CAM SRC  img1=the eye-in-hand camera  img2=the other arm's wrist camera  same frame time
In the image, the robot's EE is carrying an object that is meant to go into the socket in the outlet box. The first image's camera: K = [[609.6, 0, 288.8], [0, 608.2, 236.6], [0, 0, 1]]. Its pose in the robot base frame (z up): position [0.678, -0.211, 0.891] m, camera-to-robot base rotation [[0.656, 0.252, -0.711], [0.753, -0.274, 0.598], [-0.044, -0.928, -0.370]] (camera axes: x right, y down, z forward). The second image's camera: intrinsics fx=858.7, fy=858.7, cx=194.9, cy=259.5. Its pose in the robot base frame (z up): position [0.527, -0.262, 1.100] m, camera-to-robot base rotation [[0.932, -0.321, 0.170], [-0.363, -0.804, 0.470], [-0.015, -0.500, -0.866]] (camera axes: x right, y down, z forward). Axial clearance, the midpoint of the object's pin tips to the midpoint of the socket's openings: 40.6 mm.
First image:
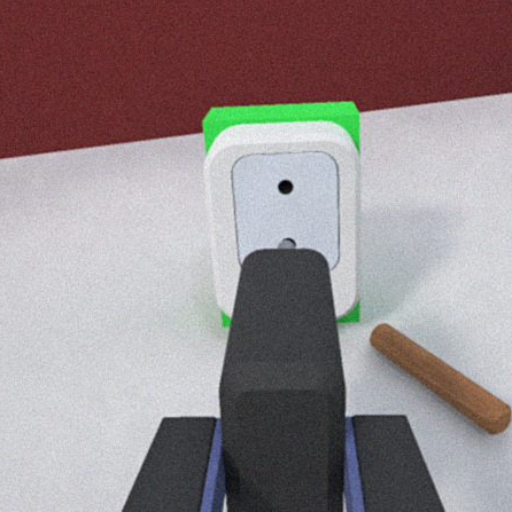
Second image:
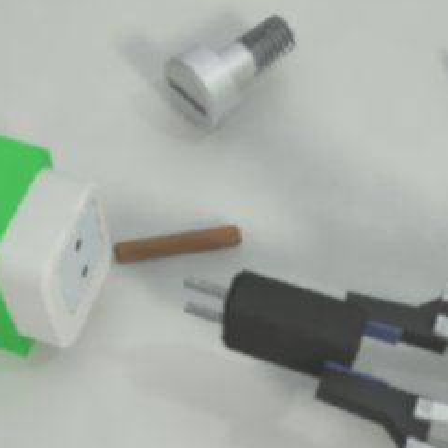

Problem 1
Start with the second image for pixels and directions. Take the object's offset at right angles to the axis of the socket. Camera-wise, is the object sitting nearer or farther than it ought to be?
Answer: farther
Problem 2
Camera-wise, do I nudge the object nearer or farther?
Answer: nearer
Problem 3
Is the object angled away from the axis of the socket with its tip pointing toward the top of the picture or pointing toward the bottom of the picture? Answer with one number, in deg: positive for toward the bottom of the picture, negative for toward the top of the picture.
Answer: 0
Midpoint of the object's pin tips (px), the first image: [286, 282]
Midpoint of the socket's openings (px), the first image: [287, 216]
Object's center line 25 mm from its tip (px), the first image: [285, 334]
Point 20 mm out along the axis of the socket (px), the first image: [286, 240]
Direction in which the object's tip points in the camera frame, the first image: [0.00, -0.37, 0.93]
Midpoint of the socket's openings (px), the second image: [81, 258]
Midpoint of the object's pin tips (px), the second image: [185, 294]
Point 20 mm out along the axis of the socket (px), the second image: [131, 274]
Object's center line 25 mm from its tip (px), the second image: [250, 315]
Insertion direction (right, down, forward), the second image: [-0.94, -0.29, 0.18]
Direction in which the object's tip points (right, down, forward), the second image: [-0.94, -0.29, 0.18]
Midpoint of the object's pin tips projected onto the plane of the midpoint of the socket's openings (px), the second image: [82, 262]
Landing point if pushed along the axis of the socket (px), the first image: [287, 225]
